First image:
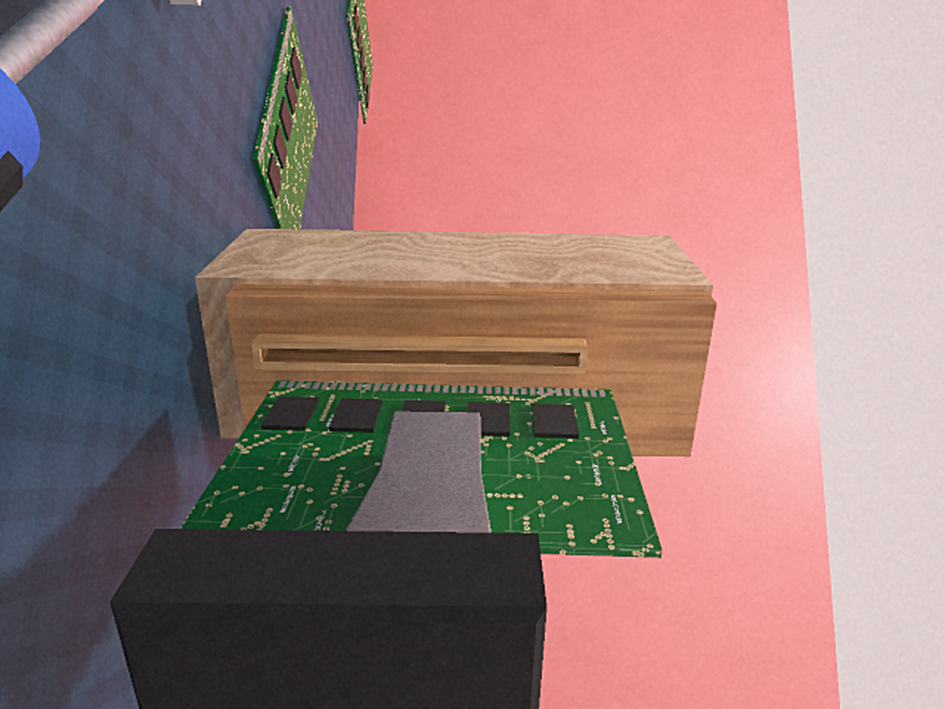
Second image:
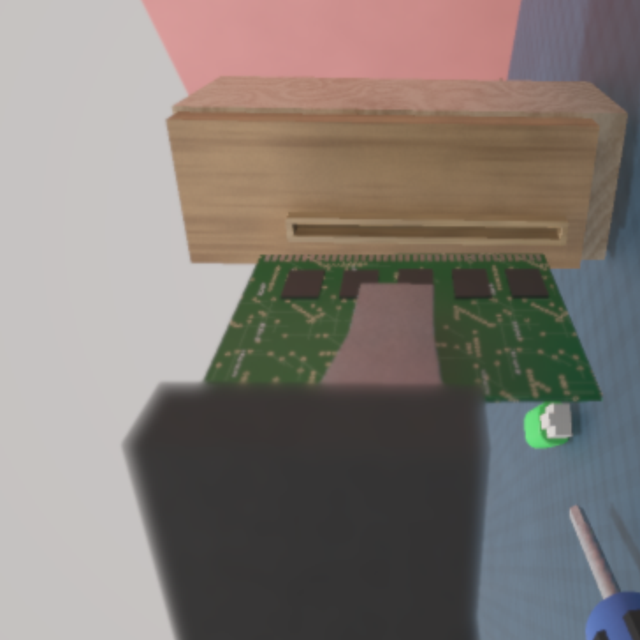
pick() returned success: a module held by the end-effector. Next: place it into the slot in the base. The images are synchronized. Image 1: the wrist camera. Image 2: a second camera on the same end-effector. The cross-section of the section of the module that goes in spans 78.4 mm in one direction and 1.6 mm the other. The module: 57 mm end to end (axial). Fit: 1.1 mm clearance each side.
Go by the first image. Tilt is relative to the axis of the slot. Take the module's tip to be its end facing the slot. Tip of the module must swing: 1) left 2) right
1

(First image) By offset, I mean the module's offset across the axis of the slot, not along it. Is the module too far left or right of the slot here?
right
